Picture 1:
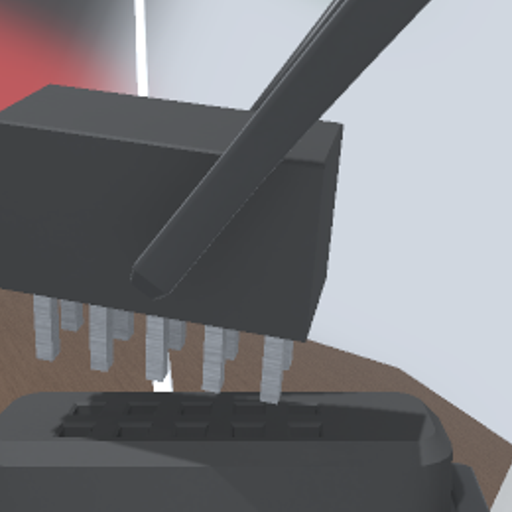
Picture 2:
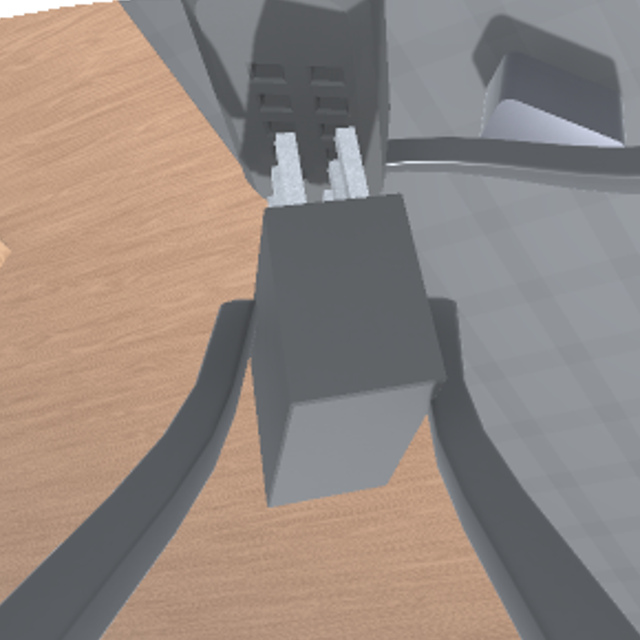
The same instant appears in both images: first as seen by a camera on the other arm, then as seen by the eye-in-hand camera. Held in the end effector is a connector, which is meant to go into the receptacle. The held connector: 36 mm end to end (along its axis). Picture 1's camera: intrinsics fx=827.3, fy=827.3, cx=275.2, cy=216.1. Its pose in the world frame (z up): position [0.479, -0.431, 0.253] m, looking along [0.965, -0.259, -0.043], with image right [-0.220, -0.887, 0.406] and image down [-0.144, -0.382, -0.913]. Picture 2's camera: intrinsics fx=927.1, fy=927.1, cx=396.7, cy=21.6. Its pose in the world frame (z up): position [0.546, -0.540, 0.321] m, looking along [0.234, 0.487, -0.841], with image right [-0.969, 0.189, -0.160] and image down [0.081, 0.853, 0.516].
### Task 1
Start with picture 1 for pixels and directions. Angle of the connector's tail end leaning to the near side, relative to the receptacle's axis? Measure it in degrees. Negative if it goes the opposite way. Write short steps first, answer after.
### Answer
If it were straight, the connector would be seen about 72° from end-on
It's seen about 55° from end-on
Its tail end leans 72 - 55 = 17° to the near side, so its leading end points to the far side
So: +17
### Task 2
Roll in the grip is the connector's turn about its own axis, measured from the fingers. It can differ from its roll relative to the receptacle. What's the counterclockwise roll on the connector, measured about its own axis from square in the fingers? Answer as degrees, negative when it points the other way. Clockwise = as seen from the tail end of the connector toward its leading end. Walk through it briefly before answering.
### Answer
Across its leading end, its midline runs from (53, 338) to (284, 381)
Square in the fingers, that would run from (45, 350) to (287, 369)
So it's rolled about 10° clockwise
So: -10
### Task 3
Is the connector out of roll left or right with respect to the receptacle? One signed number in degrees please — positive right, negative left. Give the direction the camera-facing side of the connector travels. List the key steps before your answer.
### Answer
Across its leading end, its midline runs from (53, 338) to (284, 381)
Matched to the receptacle, that would run from (44, 351) to (287, 368)
So it's rolled about 11° left
So: -11
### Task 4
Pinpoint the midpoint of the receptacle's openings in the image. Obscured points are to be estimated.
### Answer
(192, 418)
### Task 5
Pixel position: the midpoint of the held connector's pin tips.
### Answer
(166, 359)
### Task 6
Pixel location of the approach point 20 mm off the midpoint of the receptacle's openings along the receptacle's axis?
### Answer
(190, 282)
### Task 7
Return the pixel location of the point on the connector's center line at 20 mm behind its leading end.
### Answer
(169, 233)
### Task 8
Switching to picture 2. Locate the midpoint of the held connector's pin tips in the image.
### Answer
(303, 196)
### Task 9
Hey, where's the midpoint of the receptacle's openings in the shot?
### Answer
(308, 131)
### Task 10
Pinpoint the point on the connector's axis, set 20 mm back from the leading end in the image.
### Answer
(326, 329)
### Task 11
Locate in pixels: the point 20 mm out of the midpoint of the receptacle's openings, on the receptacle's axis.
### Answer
(290, 262)
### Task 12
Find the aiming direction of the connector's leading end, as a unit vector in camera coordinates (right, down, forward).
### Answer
[-0.21, -0.76, 0.62]
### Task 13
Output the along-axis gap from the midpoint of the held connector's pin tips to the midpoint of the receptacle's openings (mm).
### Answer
8.8
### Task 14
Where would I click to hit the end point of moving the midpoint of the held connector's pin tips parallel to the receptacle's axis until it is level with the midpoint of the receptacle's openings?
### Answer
(311, 142)
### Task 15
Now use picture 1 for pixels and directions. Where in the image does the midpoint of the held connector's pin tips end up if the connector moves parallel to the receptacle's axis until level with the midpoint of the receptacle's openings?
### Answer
(167, 418)
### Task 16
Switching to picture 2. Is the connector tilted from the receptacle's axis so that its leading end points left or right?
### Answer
left
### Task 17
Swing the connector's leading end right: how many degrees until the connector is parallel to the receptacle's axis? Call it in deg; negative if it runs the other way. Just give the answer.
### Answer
+15
